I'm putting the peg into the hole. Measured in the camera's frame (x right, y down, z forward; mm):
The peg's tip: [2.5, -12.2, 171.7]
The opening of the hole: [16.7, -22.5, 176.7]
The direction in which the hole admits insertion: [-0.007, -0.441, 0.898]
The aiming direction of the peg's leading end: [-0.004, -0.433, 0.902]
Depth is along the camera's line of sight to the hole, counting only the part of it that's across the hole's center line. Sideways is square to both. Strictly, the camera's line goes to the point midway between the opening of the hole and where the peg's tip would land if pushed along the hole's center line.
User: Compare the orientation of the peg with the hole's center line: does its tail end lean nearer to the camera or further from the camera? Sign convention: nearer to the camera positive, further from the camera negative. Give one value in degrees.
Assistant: 1
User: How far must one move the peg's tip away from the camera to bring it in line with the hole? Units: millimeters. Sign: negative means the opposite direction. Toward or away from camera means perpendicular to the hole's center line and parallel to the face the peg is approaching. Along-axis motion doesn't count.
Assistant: -4
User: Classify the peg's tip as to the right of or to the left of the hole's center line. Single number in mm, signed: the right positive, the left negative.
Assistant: -15
